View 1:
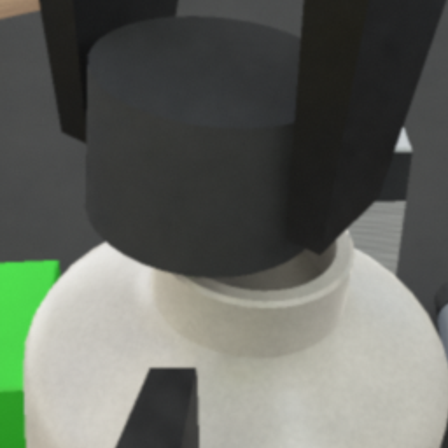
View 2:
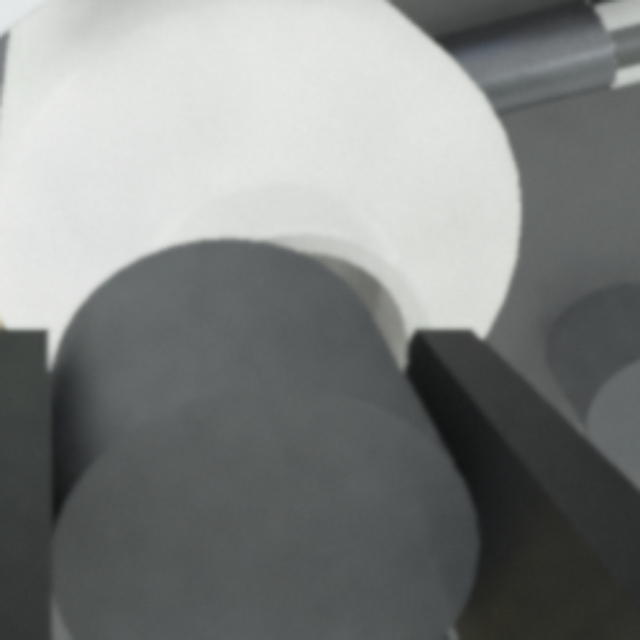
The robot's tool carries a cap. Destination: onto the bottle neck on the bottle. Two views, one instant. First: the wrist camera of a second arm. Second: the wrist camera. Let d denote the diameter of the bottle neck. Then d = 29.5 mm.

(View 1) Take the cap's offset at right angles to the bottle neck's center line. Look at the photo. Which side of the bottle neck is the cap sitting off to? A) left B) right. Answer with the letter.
A
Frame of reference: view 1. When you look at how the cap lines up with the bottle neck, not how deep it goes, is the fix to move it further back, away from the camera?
No
